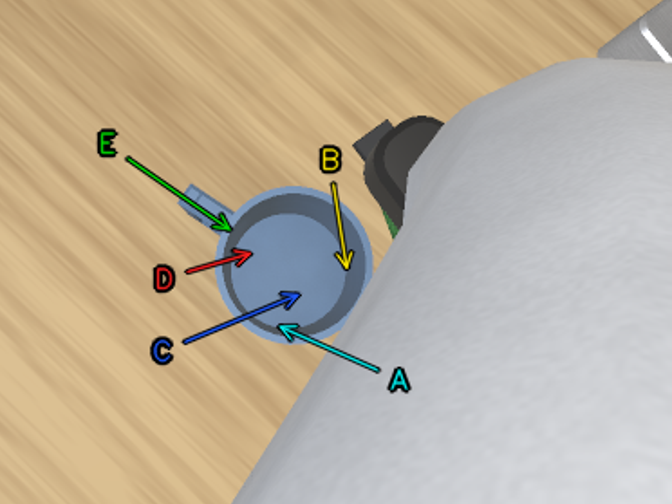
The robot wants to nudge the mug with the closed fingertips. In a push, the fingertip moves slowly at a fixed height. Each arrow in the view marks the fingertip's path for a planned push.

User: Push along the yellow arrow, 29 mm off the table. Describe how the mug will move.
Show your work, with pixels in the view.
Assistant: The push goes from (333, 183) to (346, 267).
In the view, it goes mostly down.
The center of mass is at (280, 262).
The push's line passes right of the center of mass.
Pushing down, right of the center of mass, turns it clockwise.
Answer: It slides, and turns clockwise by about 45° (seen from above).
